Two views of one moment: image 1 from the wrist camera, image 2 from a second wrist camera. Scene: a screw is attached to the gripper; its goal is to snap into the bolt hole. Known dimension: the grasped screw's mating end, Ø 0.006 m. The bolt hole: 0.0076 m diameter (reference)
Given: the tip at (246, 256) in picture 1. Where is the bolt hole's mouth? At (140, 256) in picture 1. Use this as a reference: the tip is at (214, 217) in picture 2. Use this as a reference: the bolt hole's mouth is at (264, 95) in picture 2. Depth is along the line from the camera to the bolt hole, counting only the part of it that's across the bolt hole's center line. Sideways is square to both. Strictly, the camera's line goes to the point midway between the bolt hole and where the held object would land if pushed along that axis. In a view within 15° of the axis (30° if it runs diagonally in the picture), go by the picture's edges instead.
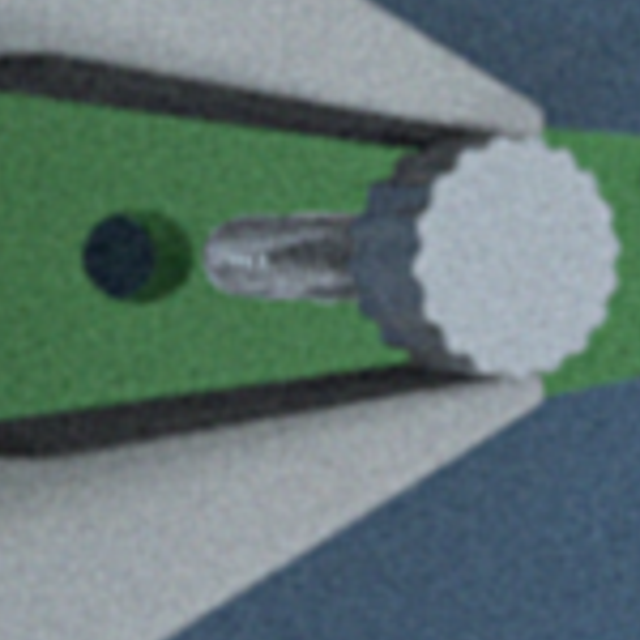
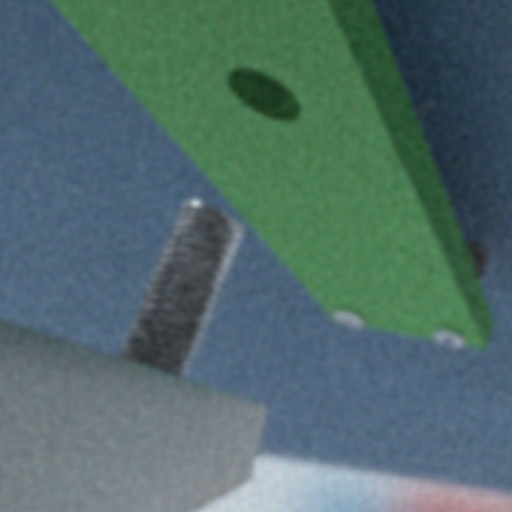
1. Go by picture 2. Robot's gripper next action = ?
It's lined up and straight, so guide it straight in.
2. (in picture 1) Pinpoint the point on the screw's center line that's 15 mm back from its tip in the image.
(378, 256)
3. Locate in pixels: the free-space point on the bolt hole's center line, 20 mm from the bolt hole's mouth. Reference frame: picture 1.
(293, 256)
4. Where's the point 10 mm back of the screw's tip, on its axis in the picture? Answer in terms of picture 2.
(176, 309)
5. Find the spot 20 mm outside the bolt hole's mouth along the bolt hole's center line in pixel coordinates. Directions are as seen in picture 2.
(192, 269)
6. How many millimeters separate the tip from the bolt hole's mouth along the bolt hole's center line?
14.3 mm
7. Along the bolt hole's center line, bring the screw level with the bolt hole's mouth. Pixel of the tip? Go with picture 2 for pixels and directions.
(264, 95)
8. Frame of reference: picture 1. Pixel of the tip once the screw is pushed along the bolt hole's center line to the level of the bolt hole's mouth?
(140, 256)
